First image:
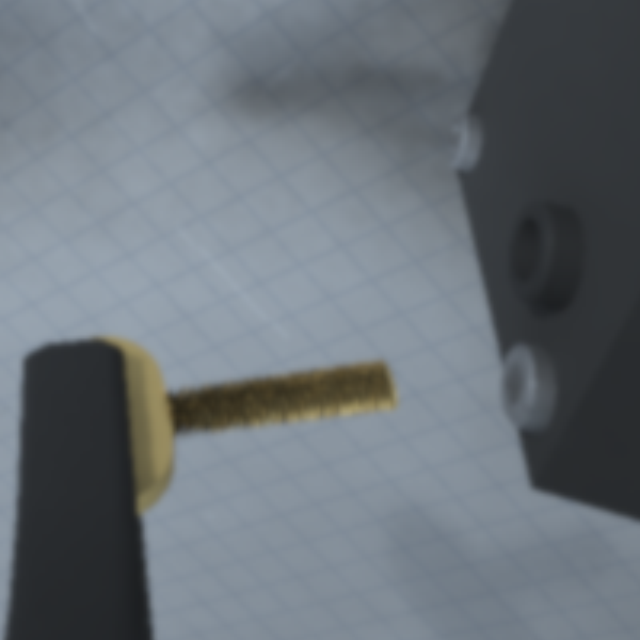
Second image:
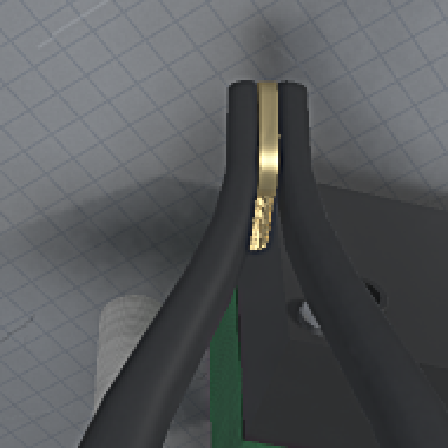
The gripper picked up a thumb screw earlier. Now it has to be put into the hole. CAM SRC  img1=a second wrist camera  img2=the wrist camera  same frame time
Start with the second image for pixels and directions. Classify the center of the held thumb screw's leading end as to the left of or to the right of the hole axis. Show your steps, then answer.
Tip at (255, 238), hole at (366, 293)
Gap along the axis ≈ 5.5 mm
Pushed straight in, it lands at (246, 260)
Its miss has a component of 122.9 px to the left
Scale that way ≈ 5.45 px/mm
Offset = 122.9 / 5.45 = 22.6 mm
So: Left
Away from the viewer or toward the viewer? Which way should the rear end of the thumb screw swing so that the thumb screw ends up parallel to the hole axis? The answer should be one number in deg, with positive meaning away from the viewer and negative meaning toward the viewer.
21
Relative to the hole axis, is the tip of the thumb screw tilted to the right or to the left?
Right
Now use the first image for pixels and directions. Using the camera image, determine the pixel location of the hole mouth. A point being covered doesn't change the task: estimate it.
(526, 249)
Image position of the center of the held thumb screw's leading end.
(389, 384)
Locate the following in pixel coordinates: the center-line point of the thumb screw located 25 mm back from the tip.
(153, 415)
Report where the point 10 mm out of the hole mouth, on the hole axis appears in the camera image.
(412, 219)
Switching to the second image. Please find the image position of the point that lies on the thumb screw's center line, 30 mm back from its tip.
(265, 138)
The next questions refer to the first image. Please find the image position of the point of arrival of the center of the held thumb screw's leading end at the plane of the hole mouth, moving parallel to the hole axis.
(443, 400)
